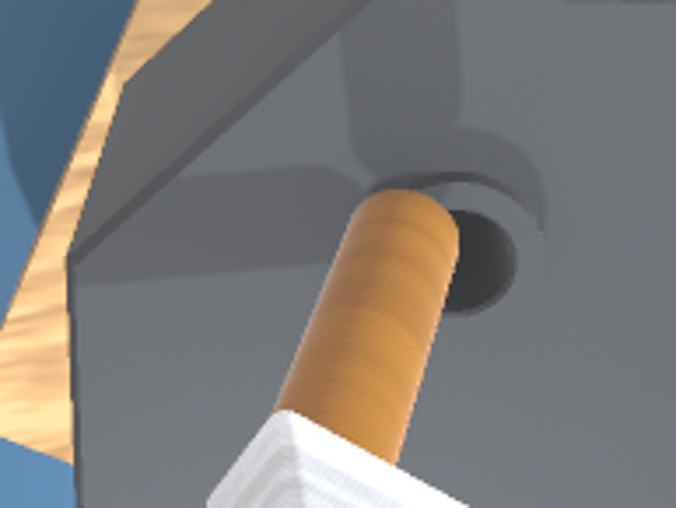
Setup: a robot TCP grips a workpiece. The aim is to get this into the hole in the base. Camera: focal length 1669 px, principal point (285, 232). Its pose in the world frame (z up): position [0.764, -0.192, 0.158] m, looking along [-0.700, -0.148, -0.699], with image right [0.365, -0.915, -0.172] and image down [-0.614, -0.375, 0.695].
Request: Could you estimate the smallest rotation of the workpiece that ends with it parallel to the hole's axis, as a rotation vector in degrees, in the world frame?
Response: [8, 11, -3]
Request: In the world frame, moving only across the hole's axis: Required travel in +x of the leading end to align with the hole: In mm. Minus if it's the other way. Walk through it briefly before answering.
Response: Move right ≈ 4.3 mm, along [0.49, -0.85, -0.18]
Move away from the camera ≈ 4.9 mm, along [-0.80, -0.52, 0.30]
x: 4.3 × 0.49 + 4.9 × -0.8 = -1.8 mm
Answer: -1.8
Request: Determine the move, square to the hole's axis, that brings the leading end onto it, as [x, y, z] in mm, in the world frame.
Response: [-1.8, -6.2, 0.7]
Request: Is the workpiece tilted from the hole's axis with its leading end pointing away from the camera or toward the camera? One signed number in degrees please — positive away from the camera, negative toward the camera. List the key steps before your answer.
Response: Leading end at (406, 231)
20 mm back along its center line: (362, 357)
If it were straight, that would be at (414, 336)
The difference has a component of 18.7 px away from the camera
At about 10.56 px/mm, that's 18.7 / 10.56 = 1.8 mm
Its tail end leans asin(1.8 / 20) = 5° that way, so its leading end points toward the camera
Answer: -5
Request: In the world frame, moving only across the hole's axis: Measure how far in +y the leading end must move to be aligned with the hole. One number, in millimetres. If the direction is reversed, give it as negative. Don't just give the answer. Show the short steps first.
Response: Move right ≈ 4.3 mm, along [0.49, -0.85, -0.18]
Move away from the camera ≈ 4.9 mm, along [-0.80, -0.52, 0.30]
y: 4.3 × -0.85 + 4.9 × -0.52 = -6.2 mm
Answer: -6.2
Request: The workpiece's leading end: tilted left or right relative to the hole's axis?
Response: right
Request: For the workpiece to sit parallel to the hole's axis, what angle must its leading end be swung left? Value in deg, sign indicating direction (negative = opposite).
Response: 13
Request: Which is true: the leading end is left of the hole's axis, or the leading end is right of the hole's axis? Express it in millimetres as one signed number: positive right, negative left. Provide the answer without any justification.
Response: -4.3
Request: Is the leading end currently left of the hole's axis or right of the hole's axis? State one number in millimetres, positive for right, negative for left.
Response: -4.3
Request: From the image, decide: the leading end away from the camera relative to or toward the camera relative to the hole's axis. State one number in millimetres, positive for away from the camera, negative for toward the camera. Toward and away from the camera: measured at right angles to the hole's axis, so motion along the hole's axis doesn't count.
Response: -4.9
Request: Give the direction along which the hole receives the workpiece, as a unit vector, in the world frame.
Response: [-0.35, 0.00, -0.94]
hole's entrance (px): (455, 263)
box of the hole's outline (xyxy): [398, 212, 512, 313]
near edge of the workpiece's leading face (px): (400, 193)
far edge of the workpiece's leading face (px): (411, 268)
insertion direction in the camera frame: [0.03, -0.43, 0.90]
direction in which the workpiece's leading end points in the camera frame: [0.24, -0.52, 0.82]
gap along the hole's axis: 2.0 mm
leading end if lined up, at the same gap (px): (456, 273)
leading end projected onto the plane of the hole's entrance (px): (405, 222)
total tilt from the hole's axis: 14°
